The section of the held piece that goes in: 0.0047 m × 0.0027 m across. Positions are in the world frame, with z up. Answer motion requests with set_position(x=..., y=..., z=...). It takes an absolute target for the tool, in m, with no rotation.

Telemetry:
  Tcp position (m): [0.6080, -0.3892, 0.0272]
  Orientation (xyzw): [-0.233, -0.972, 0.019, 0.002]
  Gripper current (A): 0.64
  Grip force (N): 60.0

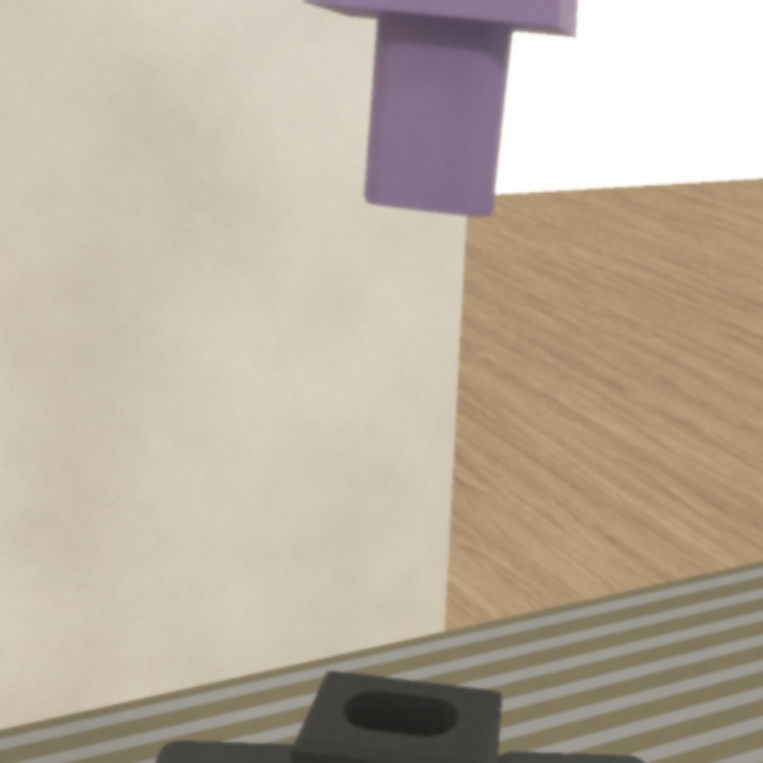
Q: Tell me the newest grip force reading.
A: 60.0 N
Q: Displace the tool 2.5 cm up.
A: set_position(x=0.6080, y=-0.3892, z=0.0522)
